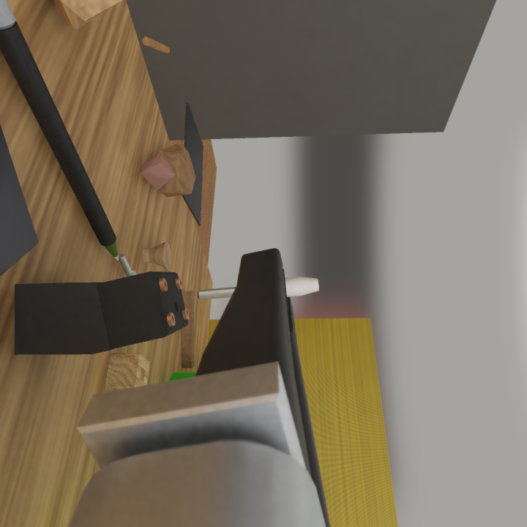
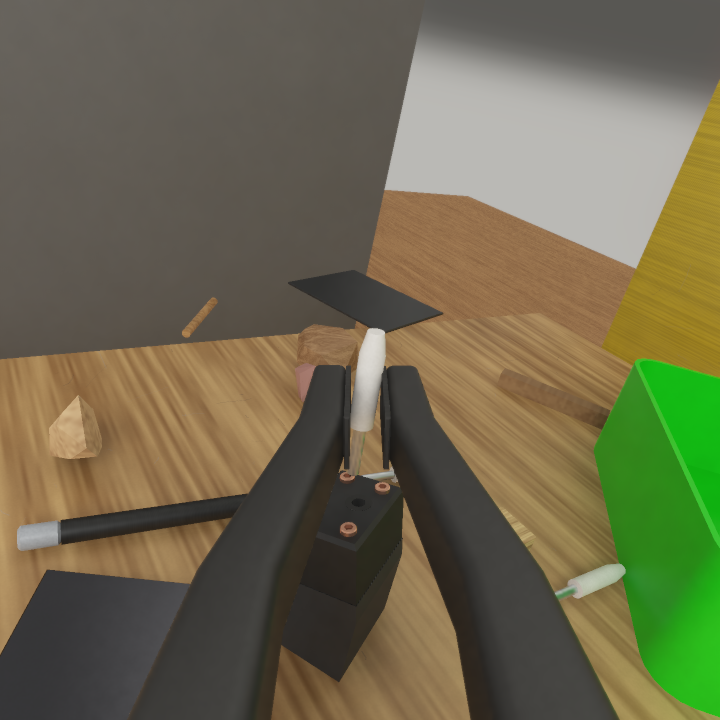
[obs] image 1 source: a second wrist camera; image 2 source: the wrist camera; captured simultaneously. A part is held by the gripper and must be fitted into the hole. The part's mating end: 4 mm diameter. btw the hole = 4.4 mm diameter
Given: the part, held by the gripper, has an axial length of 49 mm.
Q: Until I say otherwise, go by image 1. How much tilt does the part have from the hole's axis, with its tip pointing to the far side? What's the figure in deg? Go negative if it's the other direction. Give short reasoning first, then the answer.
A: If it were straight, the part would be seen about 78° from end-on
It's seen about 80° from end-on
Its tail end leans 80 - 78 = 2° to the far side, so its tip points to the near side
Answer: -2
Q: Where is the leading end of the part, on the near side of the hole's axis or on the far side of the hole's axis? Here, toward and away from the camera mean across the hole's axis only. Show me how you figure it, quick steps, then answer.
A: Image 1: tip at (198, 295), hole at (176, 307)
Image 2: tip at (352, 473), hole at (358, 502)
Let g be the gap along the axis, d the offset away from image 1's camera, and s the offset downward in image 1
s ≈ -2.7 mm
In image 1 it looks 9.4 mm out along the axis: 0.97 g + 0.26 d = 9.4
In image 2 it looks -2.0 mm across the axis (right is positive): 0.46 d + 0.89 s = -2.0
Solving: g = 9.5 mm, d = 0.9 mm
Answer: Far side
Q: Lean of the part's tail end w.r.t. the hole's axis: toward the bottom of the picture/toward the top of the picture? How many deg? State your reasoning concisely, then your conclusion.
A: Tip at (198, 295)
30 mm back along its center line: (271, 288)
If it were straight, that would be at (270, 278)
The difference has a component of 10.1 px toward the bottom of the picture
At about 2.48 px/mm, that's 10.1 / 2.48 = 4.1 mm
Its tail end leans asin(4.1 / 30) = 8° that way, so its tip points toward the top of the picture
Answer: Down, 8 deg
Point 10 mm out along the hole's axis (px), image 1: (200, 301)
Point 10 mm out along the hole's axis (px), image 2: (358, 475)
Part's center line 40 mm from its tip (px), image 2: (371, 359)
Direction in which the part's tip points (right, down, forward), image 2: [-0.14, 0.90, 0.41]
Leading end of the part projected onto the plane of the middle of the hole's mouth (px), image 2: (352, 498)
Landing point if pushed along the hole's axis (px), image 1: (175, 300)
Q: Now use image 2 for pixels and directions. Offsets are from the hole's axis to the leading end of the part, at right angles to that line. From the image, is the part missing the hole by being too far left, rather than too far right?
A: Yes
